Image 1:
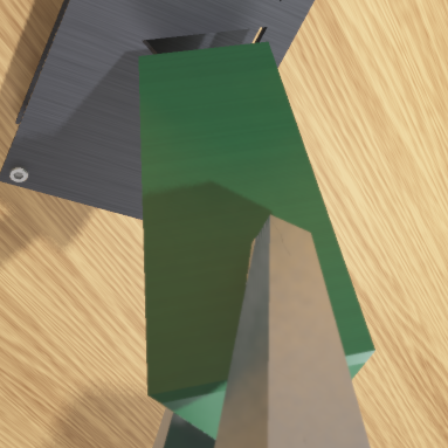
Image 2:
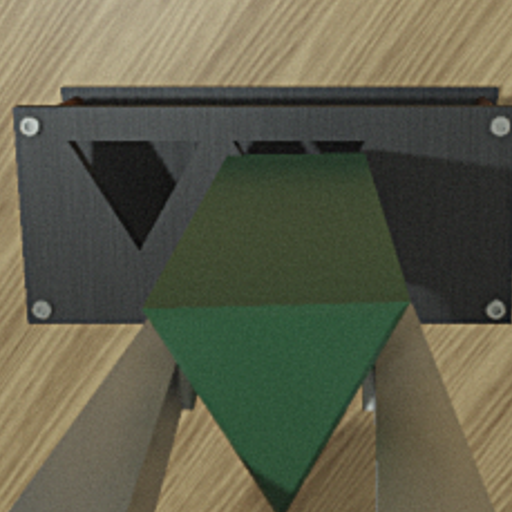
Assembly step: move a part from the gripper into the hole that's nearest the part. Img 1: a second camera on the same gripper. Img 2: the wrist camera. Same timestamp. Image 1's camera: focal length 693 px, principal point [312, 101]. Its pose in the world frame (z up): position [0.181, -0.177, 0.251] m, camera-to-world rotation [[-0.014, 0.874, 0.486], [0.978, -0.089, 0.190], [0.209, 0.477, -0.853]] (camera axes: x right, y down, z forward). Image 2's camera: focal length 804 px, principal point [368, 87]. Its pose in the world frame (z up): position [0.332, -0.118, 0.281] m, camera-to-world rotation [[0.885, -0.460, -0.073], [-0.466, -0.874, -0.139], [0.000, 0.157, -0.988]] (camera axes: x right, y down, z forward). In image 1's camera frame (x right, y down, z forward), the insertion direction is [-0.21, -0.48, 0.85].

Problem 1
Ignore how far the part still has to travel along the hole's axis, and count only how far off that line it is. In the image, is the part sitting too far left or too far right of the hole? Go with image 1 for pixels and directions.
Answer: Left

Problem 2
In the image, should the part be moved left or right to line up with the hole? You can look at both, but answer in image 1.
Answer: Right

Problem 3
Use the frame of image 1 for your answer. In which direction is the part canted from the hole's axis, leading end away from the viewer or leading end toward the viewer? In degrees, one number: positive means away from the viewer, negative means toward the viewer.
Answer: -5

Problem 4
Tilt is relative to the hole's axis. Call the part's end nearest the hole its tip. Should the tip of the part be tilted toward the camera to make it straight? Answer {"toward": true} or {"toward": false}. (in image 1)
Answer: {"toward": false}
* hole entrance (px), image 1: [208, 66]
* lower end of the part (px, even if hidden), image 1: [207, 78]
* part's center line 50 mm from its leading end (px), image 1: [225, 178]
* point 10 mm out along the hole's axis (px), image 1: [211, 79]
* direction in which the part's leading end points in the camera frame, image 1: [-0.22, -0.54, 0.81]
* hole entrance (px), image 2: [299, 177]
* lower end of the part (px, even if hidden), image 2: [296, 191]
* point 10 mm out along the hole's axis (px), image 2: [296, 187]
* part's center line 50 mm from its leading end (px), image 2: [291, 243]
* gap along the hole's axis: 0.0101 m
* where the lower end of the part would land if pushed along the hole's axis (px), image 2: [299, 182]
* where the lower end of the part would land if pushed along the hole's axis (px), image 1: [205, 64]

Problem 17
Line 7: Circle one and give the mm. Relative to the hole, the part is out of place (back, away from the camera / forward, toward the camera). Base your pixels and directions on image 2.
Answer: Back, away from the camera, 1.3 mm

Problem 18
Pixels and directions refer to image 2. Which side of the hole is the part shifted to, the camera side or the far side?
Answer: The far side, 1.3 mm.

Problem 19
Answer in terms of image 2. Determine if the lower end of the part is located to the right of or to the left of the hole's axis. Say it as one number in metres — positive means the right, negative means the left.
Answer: +0.0004
